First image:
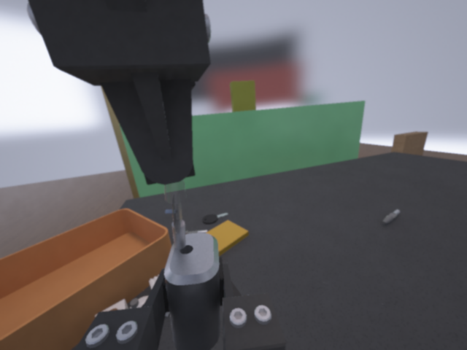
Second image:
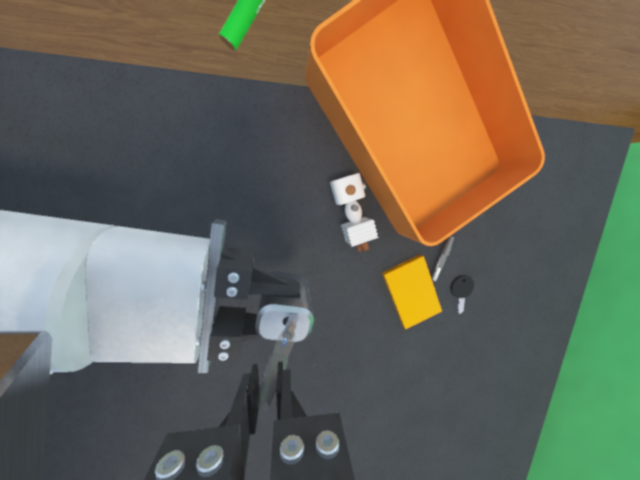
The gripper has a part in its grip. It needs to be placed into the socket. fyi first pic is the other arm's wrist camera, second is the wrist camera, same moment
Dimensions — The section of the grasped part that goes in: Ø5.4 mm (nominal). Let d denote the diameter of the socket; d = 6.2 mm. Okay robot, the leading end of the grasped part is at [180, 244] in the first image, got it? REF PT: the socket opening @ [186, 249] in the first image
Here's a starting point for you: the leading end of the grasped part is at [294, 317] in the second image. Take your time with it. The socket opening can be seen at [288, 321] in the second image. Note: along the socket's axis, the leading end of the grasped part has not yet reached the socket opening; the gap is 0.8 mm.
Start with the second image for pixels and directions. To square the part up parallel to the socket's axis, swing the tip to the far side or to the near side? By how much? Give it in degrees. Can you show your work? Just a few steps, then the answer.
Tip at [294, 317]
30 mm back along its center line: [277, 361]
If it were straight, that would be at [296, 361]
The difference has a component of 0.4 px to the far side
At about 1.88 px/mm, that's 0.4 / 1.88 = 0.2 mm
Its rear end leans asin(0.2 / 30) = 0° that way
Final answer: 0°
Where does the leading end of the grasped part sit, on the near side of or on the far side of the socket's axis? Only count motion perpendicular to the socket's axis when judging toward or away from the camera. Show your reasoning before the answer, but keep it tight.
The second image: tip at [294, 317], socket at [288, 321]
The first image: tip at [180, 244], socket at [186, 249]
Let g be the gap along the axis, d the offset away from the second image's camera, and s the offset to the right in the second image
s ≈ 3.3 mm
In the second image it looks -1.7 mm out along the axis: 0.6 g + 0.8 d - 0.02 s = -1.7
In the first image it looks 2.7 mm out along the axis: 0.78 g + 0.01 d + 0.63 s = 2.7
Solving: g = 0.8 mm, d = -2.7 mm
Final answer: near side
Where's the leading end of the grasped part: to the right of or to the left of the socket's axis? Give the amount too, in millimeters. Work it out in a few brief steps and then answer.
Tip at [294, 317], socket at [288, 321]
Gap along the axis ≈ 0.8 mm
Pushed straight in, it lands at [294, 316]
Its miss has a component of 6.2 px right
Scale that way ≈ 1.85 px/mm
Offset = 6.2 / 1.85 = 3.4 mm
Final answer: right, 3.4 mm
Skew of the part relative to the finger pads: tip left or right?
right
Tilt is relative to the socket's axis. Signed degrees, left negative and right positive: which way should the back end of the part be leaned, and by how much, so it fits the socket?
+15°
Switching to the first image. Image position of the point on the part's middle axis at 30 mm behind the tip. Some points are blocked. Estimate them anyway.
[175, 195]
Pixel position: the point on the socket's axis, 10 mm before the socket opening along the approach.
[185, 231]
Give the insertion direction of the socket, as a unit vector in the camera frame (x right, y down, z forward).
[-0.01, 0.96, 0.30]
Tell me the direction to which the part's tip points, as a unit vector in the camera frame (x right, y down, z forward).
[-0.10, 0.85, 0.51]
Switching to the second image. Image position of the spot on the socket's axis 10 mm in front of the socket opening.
[288, 333]
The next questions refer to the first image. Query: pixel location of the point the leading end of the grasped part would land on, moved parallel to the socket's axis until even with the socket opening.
[180, 246]
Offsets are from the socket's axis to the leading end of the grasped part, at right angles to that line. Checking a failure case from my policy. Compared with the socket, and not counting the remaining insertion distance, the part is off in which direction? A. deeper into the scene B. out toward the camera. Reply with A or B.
A
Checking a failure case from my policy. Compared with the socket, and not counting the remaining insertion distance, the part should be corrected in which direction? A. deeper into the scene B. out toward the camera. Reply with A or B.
B
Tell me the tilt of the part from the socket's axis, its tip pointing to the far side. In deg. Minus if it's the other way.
15
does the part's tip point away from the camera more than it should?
yes
